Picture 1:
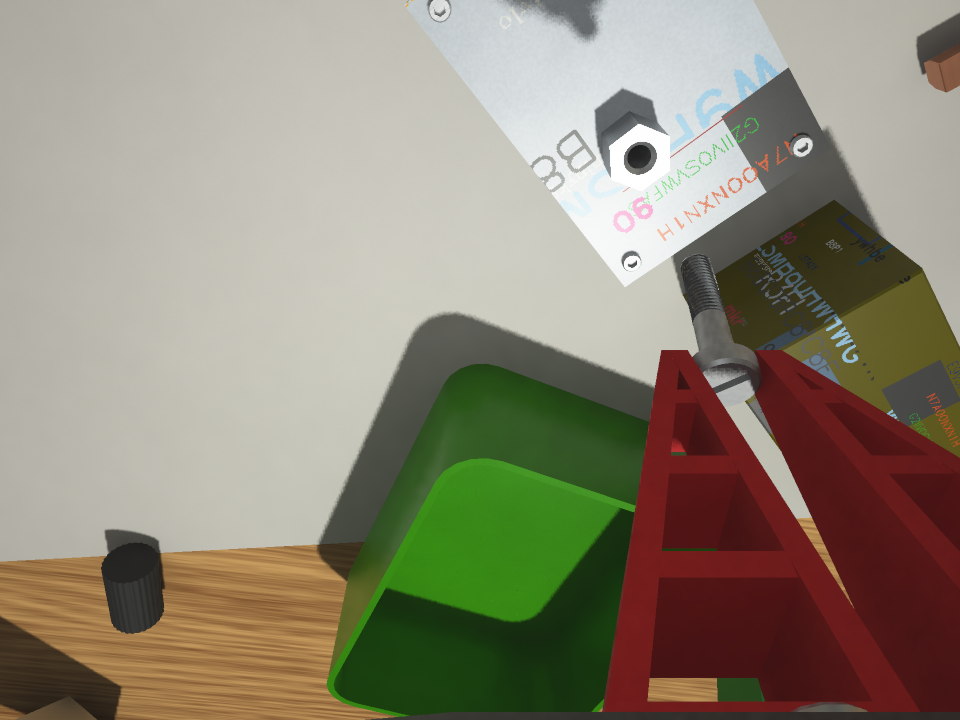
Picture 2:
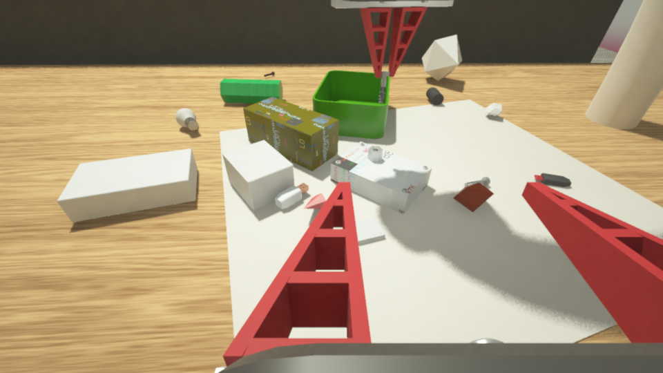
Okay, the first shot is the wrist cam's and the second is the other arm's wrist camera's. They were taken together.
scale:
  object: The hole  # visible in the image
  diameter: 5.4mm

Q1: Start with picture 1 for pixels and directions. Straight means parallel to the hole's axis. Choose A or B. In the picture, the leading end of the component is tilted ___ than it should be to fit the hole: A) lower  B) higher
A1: B
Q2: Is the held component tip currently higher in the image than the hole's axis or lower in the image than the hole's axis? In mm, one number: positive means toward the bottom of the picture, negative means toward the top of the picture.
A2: 3
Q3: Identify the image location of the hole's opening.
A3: [640, 158]
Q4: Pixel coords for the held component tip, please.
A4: [695, 265]
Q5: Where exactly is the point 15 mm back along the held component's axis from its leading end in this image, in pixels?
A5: [710, 324]
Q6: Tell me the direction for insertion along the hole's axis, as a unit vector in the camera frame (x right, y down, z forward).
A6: [0.00, -0.55, 0.84]
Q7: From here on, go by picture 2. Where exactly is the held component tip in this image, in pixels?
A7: [381, 102]
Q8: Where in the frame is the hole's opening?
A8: [375, 149]
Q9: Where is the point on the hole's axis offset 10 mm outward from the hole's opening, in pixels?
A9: [376, 140]
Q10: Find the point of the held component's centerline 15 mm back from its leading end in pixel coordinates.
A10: [383, 85]
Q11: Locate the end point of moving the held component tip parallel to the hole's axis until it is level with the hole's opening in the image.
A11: [375, 147]
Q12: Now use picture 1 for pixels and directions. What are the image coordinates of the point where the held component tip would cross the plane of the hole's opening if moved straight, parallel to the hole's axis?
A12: [635, 170]
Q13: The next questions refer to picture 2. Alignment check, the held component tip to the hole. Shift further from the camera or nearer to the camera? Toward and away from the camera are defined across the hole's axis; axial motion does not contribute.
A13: nearer
